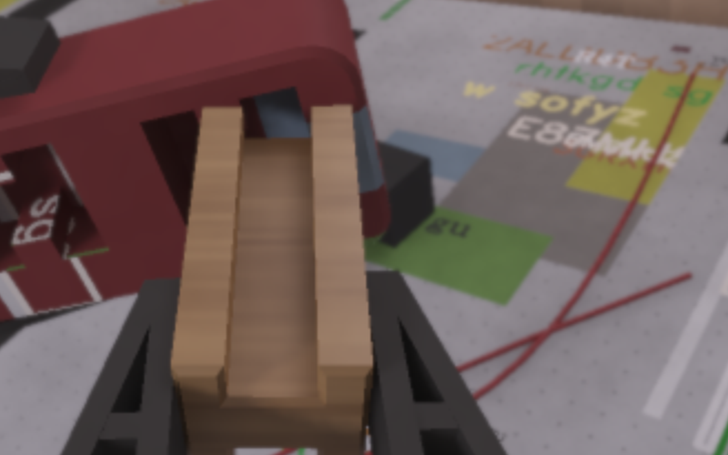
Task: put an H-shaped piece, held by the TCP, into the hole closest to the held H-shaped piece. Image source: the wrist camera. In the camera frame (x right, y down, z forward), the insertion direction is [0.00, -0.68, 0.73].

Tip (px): (278, 160)
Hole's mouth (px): (238, 165)
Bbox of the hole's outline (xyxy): [145, 90, 326, 230]
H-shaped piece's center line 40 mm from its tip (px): (274, 393)
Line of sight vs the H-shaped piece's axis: 40 degrees
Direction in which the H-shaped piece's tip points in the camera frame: [0.04, -0.69, 0.72]
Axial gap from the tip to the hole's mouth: 3.2 mm
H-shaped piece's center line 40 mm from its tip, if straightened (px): (290, 390)
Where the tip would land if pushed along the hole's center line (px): (277, 146)
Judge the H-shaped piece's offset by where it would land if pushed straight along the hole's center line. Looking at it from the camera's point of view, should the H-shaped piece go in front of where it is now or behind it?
behind
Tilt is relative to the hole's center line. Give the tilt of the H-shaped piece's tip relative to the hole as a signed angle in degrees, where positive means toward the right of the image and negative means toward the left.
+3°
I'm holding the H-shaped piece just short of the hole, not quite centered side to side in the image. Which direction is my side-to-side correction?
Leftward.
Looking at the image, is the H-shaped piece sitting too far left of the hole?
No
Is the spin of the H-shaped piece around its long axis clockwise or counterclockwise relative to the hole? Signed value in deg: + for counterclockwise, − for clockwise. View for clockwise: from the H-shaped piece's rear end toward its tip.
-13
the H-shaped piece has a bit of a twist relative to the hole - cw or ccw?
cw
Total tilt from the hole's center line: 3 degrees
